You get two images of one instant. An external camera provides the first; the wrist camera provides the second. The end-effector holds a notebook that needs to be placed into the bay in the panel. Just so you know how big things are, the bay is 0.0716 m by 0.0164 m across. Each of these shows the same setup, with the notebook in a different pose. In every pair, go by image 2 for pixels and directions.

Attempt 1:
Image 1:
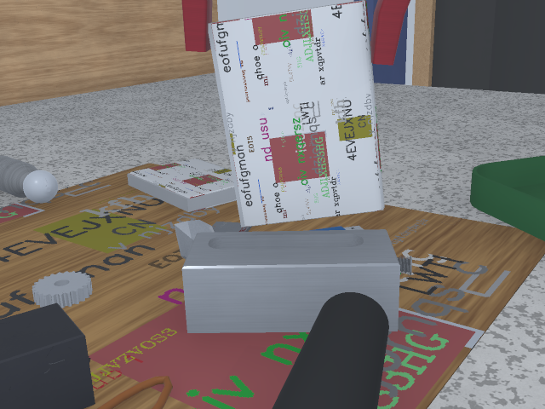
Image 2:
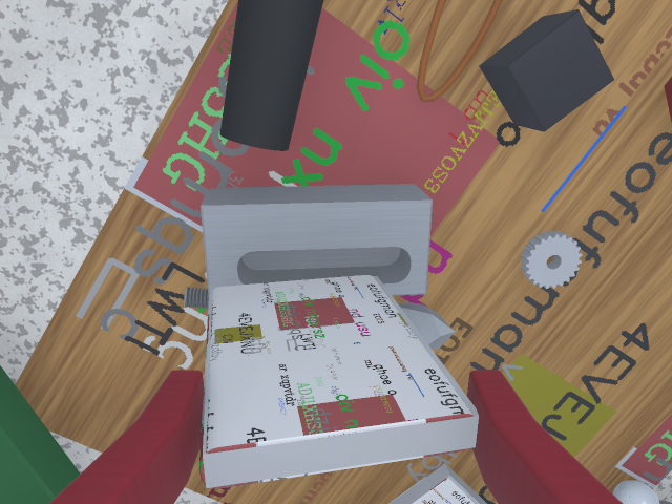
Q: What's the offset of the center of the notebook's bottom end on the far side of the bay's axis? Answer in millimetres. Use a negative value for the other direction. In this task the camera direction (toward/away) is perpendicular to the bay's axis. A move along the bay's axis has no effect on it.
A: 5.1

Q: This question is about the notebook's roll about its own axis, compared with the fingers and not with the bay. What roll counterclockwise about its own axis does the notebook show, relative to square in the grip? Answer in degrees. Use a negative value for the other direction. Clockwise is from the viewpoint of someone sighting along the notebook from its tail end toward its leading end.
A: 0

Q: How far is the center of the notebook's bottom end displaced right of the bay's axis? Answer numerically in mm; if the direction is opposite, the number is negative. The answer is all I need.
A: -13.3

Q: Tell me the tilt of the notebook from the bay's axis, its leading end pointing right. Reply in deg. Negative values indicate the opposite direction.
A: -6

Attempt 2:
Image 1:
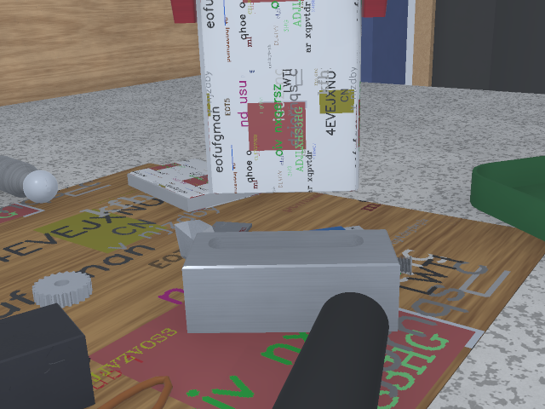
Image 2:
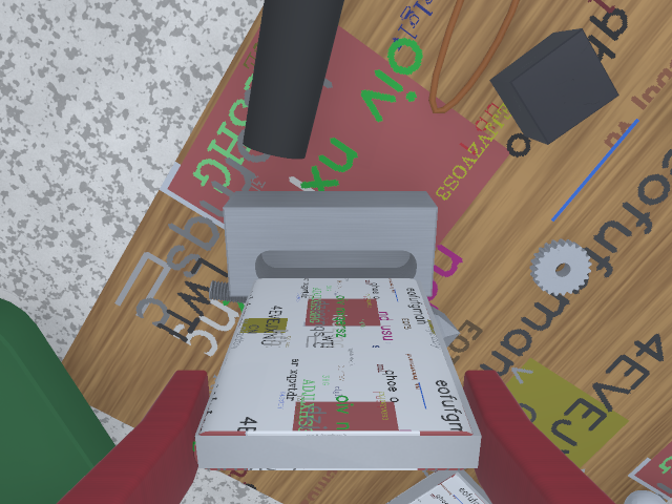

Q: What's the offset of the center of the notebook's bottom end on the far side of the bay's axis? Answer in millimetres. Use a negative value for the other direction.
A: 0.0

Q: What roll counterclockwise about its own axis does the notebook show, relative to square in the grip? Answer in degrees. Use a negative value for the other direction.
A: 0

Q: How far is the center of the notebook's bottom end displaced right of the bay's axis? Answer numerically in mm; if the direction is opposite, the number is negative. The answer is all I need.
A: 0.0

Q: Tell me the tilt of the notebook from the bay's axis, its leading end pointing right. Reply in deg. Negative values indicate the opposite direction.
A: 0

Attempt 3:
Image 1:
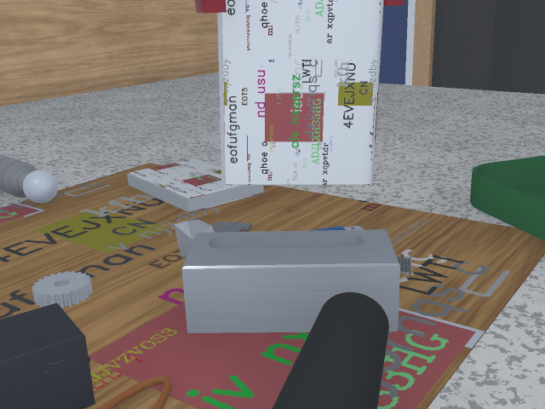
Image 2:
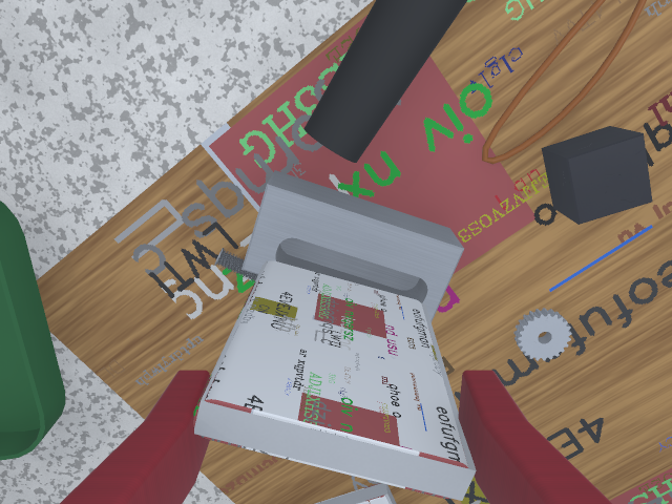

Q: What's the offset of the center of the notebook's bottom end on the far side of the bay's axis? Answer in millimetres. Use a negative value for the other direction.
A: -4.3

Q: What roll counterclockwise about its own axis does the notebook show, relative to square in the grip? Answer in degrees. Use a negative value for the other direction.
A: -16

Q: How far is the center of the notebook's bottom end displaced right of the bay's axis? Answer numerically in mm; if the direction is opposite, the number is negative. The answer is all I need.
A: -4.8

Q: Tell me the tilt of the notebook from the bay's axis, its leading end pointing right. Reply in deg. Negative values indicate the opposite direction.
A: 2

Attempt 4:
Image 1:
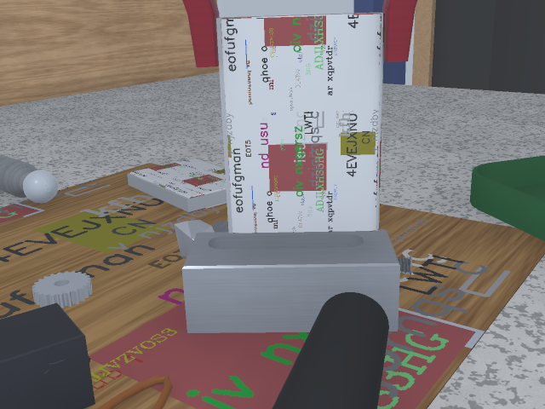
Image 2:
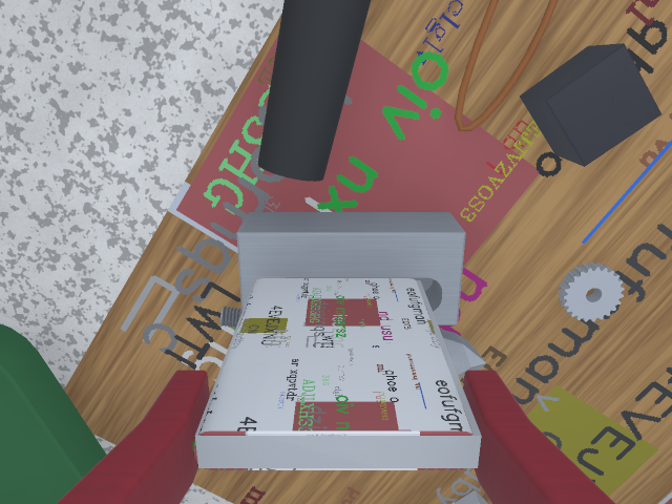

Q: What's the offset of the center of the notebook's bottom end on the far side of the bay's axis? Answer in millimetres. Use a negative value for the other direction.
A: -6.4

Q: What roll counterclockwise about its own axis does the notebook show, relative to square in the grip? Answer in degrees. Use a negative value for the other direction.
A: 0

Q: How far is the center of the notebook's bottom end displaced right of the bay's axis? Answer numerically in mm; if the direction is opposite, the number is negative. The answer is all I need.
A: -8.2

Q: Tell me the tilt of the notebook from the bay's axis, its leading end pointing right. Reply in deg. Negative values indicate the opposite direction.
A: 0

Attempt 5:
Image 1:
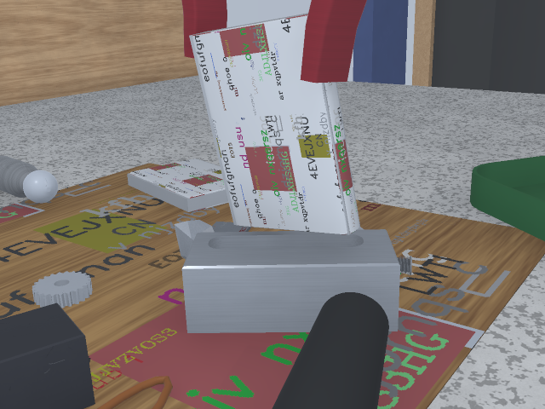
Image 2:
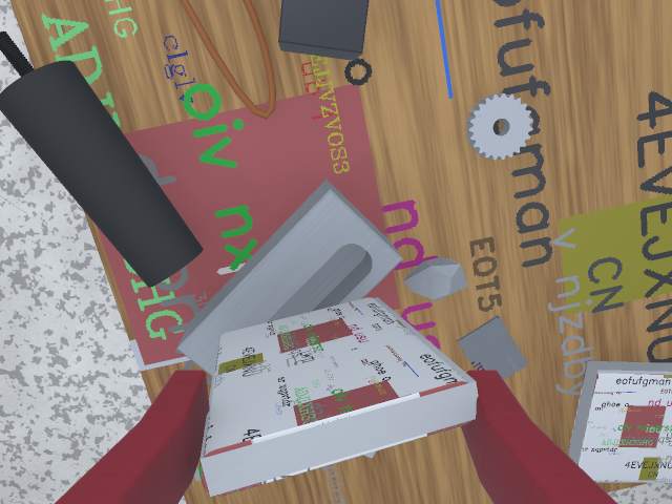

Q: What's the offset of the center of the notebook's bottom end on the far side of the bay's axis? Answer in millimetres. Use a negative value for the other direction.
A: 4.4

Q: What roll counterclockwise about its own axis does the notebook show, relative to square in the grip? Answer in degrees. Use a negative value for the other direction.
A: 12

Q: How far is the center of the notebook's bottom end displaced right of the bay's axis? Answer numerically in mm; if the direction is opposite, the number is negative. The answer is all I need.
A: -1.5

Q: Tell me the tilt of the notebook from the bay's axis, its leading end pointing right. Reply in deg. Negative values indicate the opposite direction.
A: -6
